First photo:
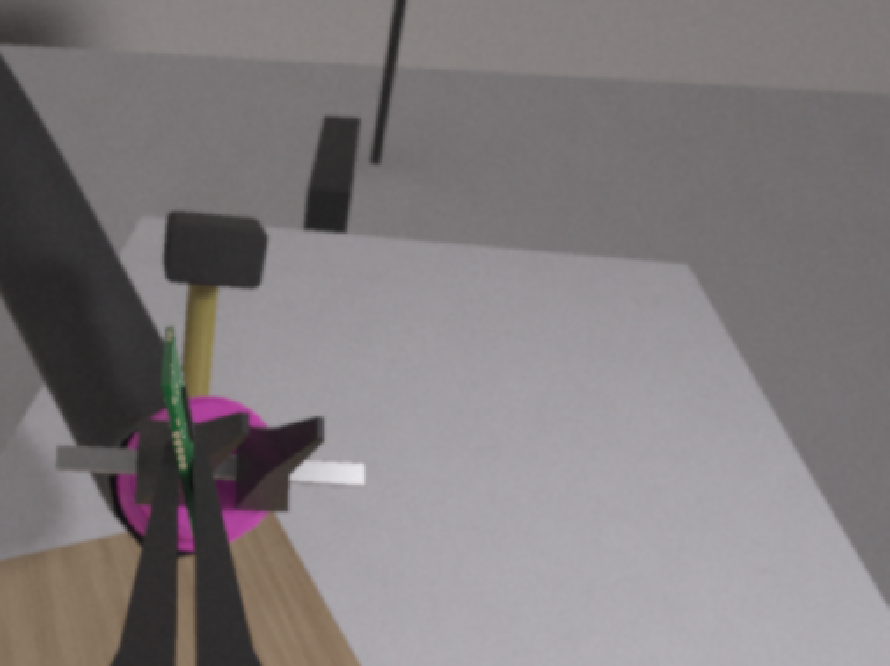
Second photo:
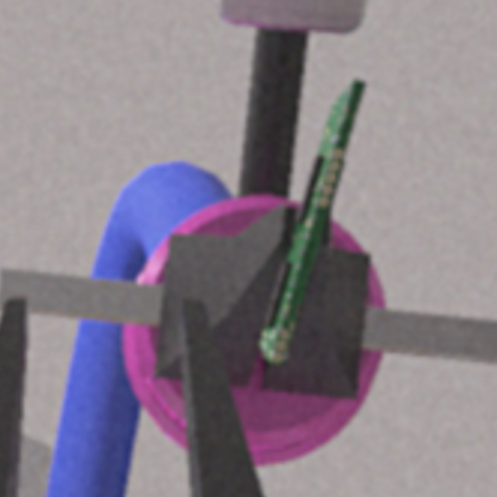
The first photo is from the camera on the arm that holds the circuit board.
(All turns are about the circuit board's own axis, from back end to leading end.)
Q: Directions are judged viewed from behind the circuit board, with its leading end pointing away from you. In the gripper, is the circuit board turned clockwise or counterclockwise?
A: Counterclockwise
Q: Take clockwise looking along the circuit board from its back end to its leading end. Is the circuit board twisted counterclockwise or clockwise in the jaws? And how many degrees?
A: Counterclockwise, 10°
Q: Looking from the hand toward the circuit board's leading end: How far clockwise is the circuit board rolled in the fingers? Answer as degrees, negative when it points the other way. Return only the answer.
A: -10
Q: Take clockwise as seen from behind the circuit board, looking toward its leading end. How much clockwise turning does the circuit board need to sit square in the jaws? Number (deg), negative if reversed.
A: 10
